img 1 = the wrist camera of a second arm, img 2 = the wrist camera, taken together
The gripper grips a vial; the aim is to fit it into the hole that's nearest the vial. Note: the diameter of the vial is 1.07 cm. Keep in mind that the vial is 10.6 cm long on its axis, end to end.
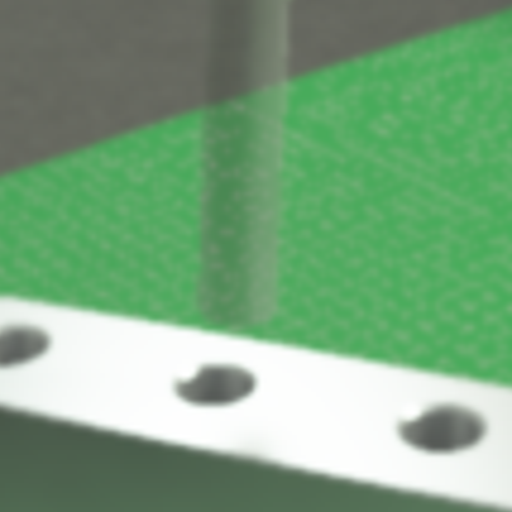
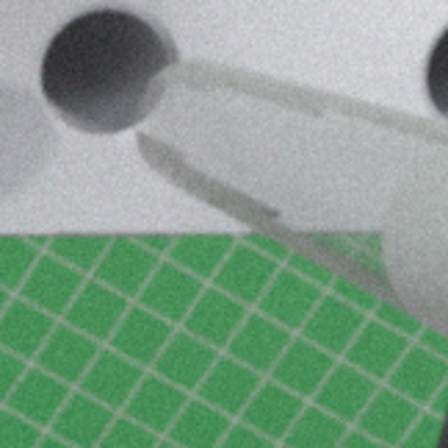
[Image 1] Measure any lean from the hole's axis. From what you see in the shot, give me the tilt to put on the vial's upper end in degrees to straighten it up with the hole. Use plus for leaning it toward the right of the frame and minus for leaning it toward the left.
-5°
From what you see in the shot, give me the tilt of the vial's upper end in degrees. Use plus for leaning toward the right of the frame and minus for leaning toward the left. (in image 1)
5°
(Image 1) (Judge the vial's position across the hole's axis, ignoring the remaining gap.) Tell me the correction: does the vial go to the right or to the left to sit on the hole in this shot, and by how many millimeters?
To the left, 4 millimeters
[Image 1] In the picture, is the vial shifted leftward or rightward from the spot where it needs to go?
It's shifted rightward.
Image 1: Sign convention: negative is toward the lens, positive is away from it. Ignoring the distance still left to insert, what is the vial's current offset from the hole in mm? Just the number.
-3
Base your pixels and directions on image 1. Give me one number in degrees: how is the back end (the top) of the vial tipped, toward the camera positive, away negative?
-7°
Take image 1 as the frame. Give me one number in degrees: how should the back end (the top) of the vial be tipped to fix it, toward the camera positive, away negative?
+7°
